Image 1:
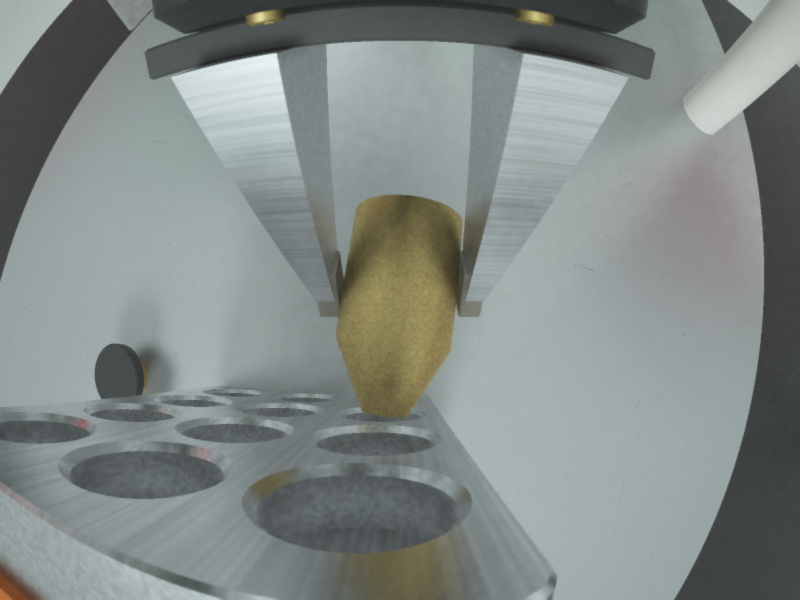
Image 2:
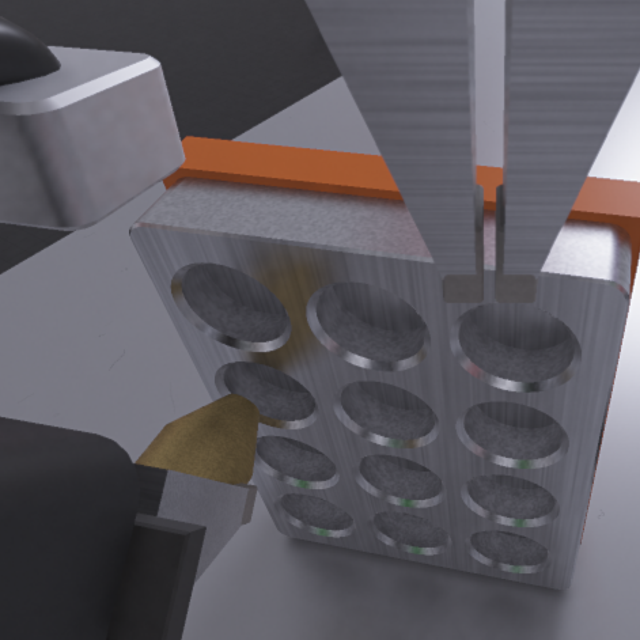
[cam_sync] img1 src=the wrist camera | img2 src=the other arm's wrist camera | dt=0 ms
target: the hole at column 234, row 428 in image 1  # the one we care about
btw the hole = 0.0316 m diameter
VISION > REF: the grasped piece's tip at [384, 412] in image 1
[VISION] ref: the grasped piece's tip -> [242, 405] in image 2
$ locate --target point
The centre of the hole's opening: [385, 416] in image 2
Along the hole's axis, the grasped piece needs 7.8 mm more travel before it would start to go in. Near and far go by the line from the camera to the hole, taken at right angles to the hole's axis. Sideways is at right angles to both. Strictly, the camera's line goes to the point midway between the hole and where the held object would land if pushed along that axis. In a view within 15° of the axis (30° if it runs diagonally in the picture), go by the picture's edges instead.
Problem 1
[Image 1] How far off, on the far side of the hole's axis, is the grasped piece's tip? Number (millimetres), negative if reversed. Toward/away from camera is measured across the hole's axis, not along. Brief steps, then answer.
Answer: Image 1: tip at [384, 412], hole at [234, 428]
Image 2: tip at [242, 405], hole at [385, 416]
Let g be the gap along the axis, d the offset away from image 1's camera, and s the offset to the right in image 1
s ≈ 40.6 mm
In image 1 it looks 2.5 mm out along the axis: 0.98 g + 0.21 d - 0.04 s = 2.5
In image 2 it looks -43.1 mm across the axis (right is positive): 0.56 d - 0.83 s = -43.1
Solving: g = 7.8 mm, d = -16.8 mm
Final answer: -16.8

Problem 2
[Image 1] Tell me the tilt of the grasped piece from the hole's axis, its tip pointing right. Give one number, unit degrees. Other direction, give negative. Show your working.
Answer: Tip at [384, 412]
50 mm back along its center line: [408, 223]
If it were straight, that would be at [385, 220]
The difference has a component of 22.2 px right
At about 3.61 px/mm, that's 22.2 / 3.61 = 6.1 mm
Its back end leans asin(6.1 / 50) = 7° that way, so its tip points left
Final answer: -7
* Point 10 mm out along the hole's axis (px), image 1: [233, 394]
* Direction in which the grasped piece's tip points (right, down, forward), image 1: [-0.12, 0.98, -0.17]
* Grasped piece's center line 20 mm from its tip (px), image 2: [202, 460]
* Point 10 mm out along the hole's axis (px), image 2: [375, 443]
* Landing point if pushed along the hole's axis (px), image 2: [254, 386]
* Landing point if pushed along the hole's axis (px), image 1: [384, 442]

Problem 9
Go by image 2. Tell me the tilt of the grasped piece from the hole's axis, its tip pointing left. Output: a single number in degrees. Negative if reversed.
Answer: -6
